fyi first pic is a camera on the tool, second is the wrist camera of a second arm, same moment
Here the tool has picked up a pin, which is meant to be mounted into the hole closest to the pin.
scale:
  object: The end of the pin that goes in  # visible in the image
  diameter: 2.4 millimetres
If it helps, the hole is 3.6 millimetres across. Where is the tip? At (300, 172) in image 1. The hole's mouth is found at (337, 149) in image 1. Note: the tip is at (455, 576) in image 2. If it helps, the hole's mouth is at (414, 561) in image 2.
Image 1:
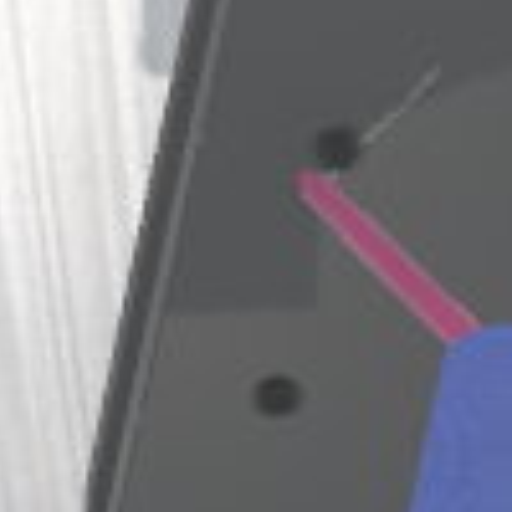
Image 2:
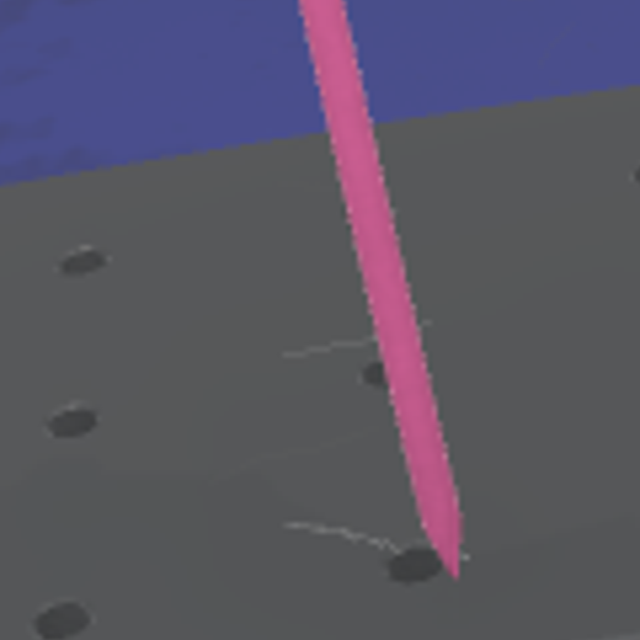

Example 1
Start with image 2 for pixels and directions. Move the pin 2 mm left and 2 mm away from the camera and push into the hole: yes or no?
No. Swing the pin's back end 4 degrees right and 15 degrees toward the camera, pivoting on its tip. Then make that move, and guide it straight in.
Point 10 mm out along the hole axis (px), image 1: (351, 202)
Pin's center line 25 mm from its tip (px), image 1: (433, 305)
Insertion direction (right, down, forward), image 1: [-0.17, -0.23, 0.96]
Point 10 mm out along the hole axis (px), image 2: (391, 424)
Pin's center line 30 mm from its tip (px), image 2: (341, 89)
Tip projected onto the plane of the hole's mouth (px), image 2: (455, 579)
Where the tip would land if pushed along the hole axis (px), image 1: (300, 170)
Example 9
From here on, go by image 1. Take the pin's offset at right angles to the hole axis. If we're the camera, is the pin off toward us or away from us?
away from us
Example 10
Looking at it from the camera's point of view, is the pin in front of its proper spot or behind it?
behind
